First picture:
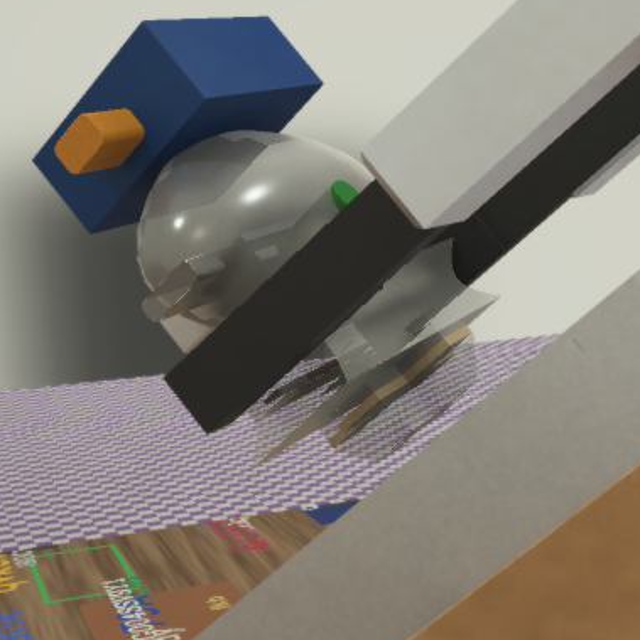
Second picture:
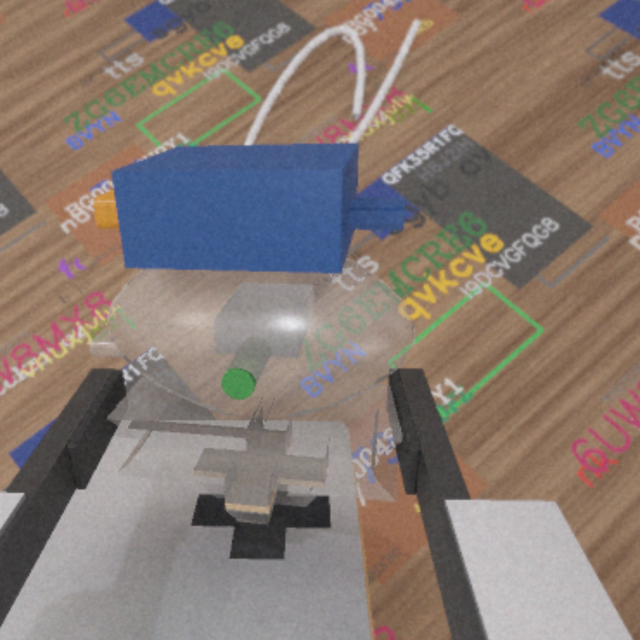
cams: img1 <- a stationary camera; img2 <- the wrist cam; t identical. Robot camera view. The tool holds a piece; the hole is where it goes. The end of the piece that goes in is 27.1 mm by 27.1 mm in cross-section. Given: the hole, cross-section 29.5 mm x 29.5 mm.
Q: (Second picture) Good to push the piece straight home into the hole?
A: Not yet. Twist the piece 8.0° counterclockwise, as seen from its tail end. Then guide it straight in.

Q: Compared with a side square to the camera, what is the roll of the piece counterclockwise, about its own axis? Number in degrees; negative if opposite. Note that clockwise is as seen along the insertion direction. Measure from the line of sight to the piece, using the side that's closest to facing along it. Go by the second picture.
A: -13.6

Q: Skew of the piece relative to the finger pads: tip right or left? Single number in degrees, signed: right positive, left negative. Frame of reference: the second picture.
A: 0.3

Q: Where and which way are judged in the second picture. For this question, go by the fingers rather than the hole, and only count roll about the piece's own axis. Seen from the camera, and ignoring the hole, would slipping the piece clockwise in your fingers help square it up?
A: No

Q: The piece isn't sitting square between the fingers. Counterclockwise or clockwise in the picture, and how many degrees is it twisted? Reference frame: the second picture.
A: Clockwise, 8.0°
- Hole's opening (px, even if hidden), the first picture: [445, 444]
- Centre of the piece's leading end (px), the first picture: [427, 422]
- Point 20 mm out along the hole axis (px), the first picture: [364, 343]
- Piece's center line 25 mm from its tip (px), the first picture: [325, 297]
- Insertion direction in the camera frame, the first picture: [0.63, 0.77, -0.10]
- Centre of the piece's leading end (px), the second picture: [263, 493]
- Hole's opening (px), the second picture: [261, 510]
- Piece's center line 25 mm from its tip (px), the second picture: [258, 390]
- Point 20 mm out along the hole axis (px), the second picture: [258, 432]
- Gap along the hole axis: 4 mm
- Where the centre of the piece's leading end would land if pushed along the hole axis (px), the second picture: [263, 509]
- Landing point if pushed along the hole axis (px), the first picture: [445, 445]
